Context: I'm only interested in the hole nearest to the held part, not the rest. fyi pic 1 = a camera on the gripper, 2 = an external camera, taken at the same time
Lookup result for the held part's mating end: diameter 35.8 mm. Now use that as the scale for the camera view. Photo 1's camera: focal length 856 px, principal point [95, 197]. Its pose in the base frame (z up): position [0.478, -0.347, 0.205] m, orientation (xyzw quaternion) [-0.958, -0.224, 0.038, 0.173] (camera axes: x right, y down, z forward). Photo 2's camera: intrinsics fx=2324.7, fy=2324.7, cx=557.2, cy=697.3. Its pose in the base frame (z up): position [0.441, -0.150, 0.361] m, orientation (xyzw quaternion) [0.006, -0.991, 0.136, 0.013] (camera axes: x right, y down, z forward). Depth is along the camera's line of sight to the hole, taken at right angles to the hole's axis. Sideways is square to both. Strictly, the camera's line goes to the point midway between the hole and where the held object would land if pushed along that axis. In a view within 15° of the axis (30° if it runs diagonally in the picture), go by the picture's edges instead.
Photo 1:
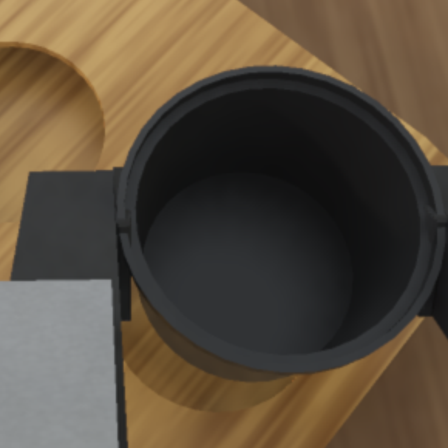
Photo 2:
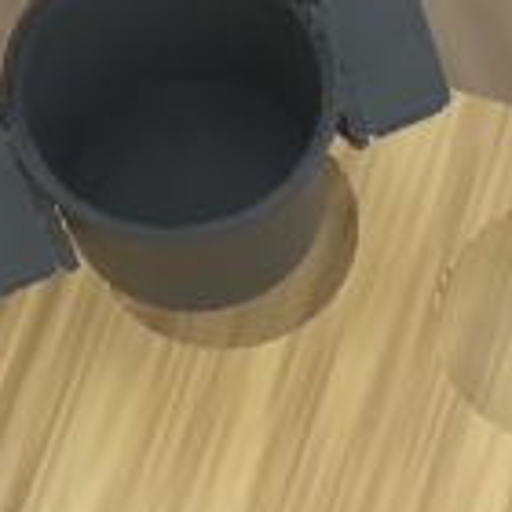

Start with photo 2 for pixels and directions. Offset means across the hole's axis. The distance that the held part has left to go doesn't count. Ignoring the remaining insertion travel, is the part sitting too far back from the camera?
No.
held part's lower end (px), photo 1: [246, 270]
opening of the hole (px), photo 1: [213, 302]
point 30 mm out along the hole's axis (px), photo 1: [240, 253]
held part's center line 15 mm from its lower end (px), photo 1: [261, 241]
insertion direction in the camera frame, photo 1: [0.00, 0.35, 0.94]
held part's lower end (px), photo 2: [195, 192]
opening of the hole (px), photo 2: [226, 227]
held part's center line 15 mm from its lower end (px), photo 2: [183, 138]
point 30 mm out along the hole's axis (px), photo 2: [201, 121]
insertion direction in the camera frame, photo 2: [-0.03, 0.27, 0.96]
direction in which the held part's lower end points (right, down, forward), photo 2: [-0.05, 0.27, 0.96]
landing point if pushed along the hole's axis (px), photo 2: [209, 244]
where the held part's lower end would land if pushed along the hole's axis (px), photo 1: [231, 294]
